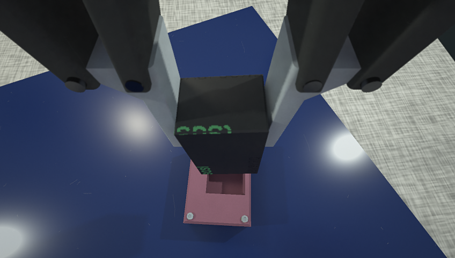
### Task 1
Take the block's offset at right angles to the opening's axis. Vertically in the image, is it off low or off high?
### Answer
High
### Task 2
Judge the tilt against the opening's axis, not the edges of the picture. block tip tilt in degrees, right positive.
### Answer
4
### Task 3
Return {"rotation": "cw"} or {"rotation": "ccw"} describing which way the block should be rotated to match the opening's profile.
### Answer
{"rotation": "cw"}
